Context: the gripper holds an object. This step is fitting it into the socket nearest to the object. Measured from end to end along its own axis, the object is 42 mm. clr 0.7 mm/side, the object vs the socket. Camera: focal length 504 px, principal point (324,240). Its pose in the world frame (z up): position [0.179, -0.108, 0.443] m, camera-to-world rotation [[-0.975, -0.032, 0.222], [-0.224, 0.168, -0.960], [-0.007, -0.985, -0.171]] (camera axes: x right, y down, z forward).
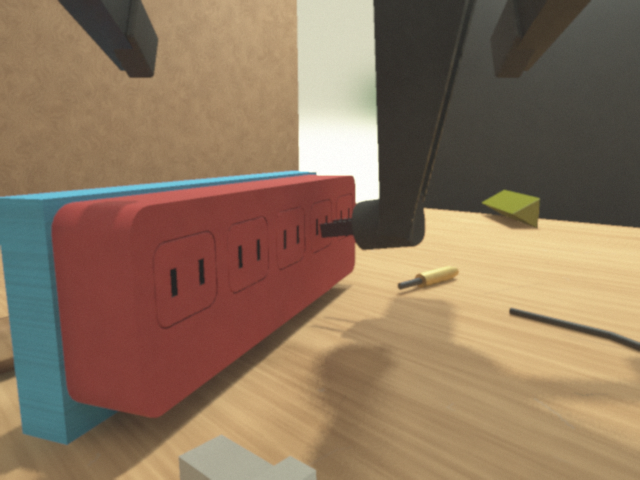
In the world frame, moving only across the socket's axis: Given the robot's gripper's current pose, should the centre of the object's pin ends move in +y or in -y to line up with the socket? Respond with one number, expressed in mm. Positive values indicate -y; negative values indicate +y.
6.7
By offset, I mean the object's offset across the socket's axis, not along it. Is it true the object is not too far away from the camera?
Yes
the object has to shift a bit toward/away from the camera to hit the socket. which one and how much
away, 6.6 mm
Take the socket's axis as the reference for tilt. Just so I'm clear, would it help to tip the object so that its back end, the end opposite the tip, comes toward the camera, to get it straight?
No
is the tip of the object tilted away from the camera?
yes
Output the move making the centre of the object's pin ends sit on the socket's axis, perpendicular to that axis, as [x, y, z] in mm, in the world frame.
[-0.9, -6.7, 0.4]
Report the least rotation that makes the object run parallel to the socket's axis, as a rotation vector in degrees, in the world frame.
[-1, -9, 7]
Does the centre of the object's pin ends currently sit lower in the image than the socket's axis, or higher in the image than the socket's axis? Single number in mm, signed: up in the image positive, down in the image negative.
-1.5
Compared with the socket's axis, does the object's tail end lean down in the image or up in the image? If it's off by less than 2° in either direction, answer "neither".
Up
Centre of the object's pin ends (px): (327,228)
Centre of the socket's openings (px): (322,225)
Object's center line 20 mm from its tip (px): (368,224)
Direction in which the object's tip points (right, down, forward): [-0.88, 0.08, 0.47]
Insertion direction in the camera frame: [-0.94, -0.05, 0.34]
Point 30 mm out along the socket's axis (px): (385,228)
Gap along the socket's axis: 5.1 mm
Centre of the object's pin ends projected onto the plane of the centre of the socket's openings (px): (316,228)
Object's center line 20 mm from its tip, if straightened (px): (370,230)
